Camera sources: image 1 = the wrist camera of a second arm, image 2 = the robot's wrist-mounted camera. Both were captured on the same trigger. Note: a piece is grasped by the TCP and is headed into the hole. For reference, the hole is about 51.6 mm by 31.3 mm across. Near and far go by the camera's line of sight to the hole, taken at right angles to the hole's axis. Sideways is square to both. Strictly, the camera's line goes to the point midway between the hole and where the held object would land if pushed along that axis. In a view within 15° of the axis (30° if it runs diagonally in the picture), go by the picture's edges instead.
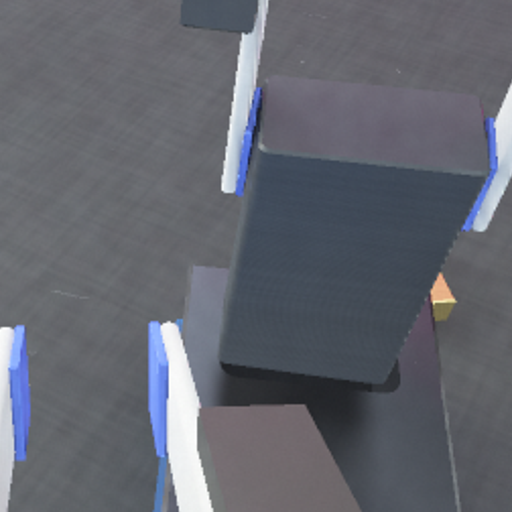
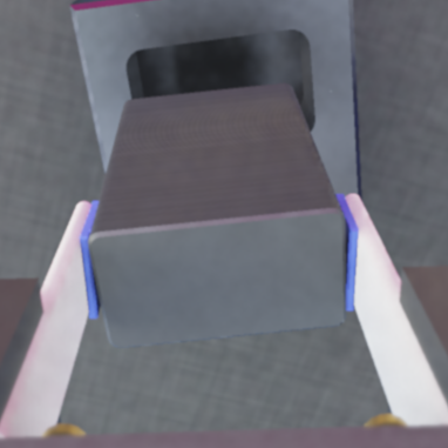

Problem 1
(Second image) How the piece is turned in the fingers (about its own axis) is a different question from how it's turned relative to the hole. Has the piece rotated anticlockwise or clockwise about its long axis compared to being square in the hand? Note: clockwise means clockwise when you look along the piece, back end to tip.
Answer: Anticlockwise
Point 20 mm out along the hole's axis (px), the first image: (322, 297)

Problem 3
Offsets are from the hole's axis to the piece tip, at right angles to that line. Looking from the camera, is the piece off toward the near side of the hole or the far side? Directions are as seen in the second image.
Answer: Far side

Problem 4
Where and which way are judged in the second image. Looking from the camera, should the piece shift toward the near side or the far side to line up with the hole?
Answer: Near side
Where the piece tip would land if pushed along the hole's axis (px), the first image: (294, 362)
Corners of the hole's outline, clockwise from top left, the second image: (122, 51), (308, 26), (316, 136), (142, 158)
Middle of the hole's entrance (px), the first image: (308, 343)
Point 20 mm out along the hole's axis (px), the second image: (223, 115)

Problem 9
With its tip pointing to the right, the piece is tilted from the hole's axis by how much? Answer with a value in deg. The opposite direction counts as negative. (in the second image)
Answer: -1
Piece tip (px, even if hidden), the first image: (301, 338)
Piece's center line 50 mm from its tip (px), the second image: (217, 219)

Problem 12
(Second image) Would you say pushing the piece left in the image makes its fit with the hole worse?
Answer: Yes

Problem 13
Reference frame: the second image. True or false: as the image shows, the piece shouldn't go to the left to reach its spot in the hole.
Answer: True
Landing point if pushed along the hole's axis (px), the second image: (211, 123)
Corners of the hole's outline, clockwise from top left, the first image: (224, 296), (393, 313), (401, 395), (218, 375)

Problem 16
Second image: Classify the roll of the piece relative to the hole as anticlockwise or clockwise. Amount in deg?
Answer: Clockwise, 2 deg

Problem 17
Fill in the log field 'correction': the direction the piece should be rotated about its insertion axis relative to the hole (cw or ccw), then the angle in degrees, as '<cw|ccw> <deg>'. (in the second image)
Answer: ccw 2
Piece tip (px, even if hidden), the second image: (212, 135)
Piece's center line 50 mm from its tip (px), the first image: (344, 209)

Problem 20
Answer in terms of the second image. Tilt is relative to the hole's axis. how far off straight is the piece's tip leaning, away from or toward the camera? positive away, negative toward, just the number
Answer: -3°

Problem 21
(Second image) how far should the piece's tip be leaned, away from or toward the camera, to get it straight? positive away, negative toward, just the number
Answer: +3°
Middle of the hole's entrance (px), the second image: (222, 95)
